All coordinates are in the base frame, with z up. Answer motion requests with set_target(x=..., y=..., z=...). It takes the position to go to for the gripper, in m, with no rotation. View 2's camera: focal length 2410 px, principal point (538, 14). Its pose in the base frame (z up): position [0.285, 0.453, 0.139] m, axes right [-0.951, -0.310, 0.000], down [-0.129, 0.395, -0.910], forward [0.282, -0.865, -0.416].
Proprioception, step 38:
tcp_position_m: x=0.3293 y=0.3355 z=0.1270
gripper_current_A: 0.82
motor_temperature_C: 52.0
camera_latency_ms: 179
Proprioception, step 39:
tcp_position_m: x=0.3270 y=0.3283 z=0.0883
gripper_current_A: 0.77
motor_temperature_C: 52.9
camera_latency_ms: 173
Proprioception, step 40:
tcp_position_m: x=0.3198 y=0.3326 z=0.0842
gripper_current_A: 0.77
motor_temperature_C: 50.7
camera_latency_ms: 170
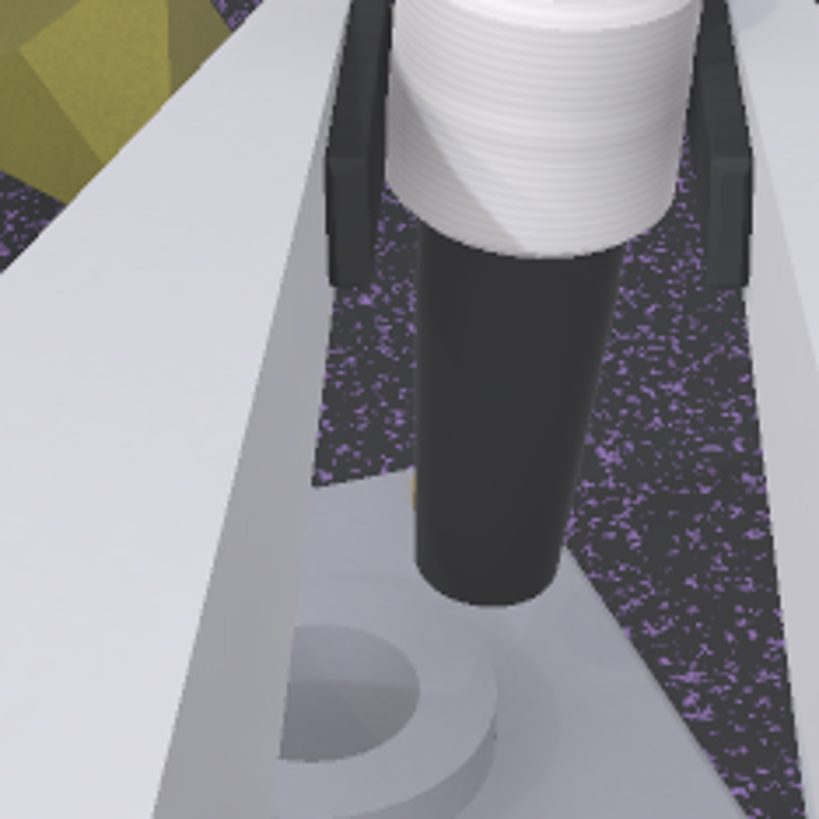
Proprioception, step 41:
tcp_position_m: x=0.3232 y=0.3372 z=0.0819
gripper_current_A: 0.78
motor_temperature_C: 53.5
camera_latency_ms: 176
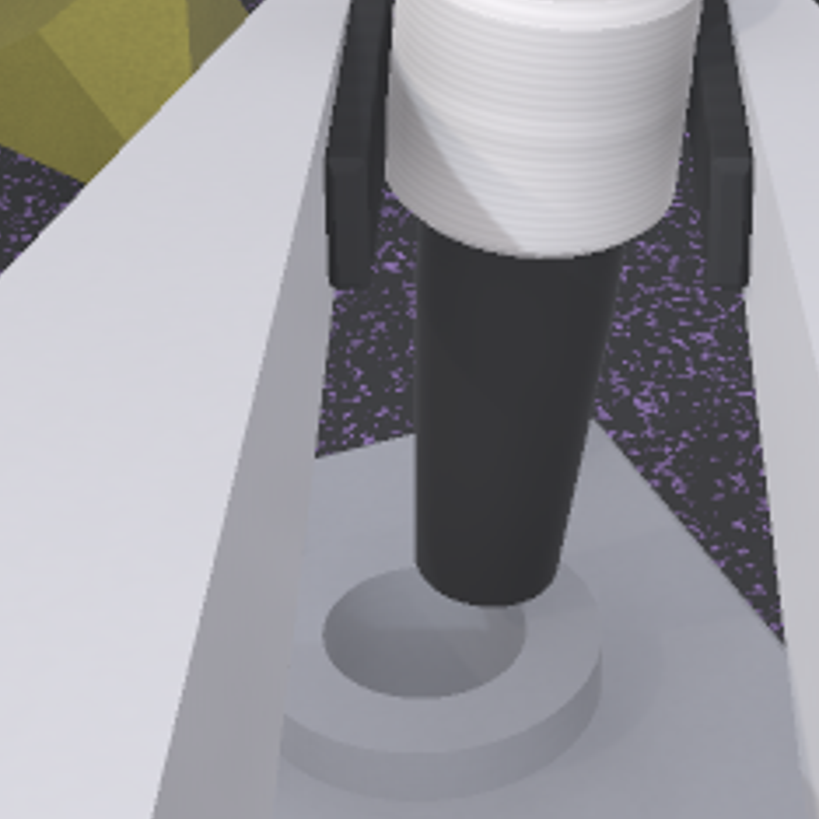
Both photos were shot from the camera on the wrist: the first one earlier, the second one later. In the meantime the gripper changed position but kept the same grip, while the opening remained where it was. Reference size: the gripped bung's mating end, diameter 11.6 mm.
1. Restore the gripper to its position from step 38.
set_target(x=0.3293, y=0.3355, z=0.1270)
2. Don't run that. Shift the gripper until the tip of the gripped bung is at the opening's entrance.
set_target(x=0.3252, y=0.3425, z=0.0800)
